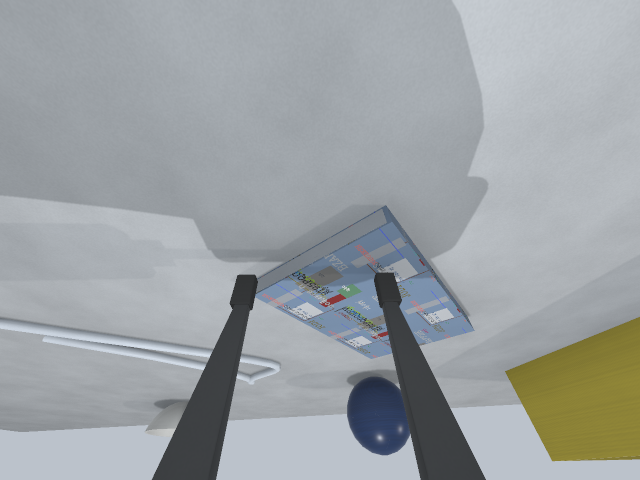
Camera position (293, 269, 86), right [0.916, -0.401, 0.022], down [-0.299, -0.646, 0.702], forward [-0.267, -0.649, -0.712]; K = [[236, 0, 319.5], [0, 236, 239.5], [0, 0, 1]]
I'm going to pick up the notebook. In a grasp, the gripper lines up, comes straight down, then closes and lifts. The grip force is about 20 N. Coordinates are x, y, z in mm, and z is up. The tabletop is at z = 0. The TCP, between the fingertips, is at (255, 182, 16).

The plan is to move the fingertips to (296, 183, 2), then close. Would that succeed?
No.

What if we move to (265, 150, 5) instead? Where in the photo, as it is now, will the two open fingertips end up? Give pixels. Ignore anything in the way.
(304, 288) and (400, 286)

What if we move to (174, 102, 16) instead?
(229, 357) and (301, 356)

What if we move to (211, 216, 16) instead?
(132, 263) and (261, 261)

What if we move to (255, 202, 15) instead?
(232, 251) and (363, 250)

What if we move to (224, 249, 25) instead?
(48, 212) and (233, 210)

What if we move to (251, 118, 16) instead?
(307, 331) and (393, 329)

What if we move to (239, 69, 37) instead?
(320, 387) and (396, 385)
